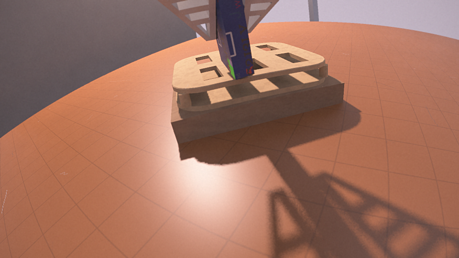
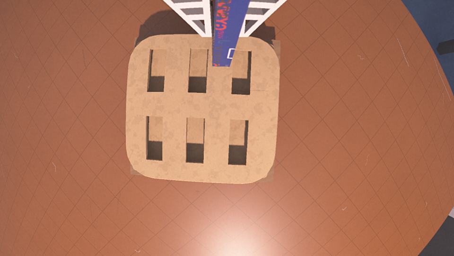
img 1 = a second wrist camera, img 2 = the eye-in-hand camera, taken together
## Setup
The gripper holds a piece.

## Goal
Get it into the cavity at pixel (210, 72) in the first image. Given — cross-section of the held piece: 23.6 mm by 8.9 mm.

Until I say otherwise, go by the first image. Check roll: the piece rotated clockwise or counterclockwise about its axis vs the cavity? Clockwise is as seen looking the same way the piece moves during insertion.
counterclockwise

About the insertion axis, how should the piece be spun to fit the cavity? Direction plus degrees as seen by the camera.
CW 3°

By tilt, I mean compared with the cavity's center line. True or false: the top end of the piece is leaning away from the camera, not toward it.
False

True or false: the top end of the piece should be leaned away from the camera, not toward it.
True

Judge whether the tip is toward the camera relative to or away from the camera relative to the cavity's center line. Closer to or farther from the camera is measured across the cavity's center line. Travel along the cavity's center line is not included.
toward

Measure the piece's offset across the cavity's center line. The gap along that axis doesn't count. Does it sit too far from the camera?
No.

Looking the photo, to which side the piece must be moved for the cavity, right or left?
Left

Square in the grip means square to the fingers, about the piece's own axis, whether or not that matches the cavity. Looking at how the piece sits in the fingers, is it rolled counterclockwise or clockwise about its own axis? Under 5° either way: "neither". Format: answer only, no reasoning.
neither

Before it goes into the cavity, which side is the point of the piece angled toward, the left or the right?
It's angled toward the right.

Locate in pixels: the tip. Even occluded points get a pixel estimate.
(236, 68)

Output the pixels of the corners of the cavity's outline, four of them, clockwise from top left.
(199, 69), (216, 65), (224, 76), (203, 80)

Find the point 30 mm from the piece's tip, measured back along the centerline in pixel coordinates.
(224, 7)

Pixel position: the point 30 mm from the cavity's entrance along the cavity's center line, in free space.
(199, 16)

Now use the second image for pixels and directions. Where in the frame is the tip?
(220, 46)

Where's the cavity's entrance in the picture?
(241, 71)

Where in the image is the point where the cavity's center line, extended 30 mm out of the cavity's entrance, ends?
(247, 59)

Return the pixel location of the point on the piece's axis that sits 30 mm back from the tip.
(226, 14)

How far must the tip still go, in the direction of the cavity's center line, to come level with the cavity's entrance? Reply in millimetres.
2.8 mm

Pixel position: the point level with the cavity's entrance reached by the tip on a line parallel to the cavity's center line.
(220, 48)

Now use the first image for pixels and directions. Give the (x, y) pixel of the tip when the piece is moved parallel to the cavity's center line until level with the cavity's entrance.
(237, 73)

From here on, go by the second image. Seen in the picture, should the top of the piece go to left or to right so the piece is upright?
left

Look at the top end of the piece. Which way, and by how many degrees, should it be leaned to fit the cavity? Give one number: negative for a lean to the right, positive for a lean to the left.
+5°
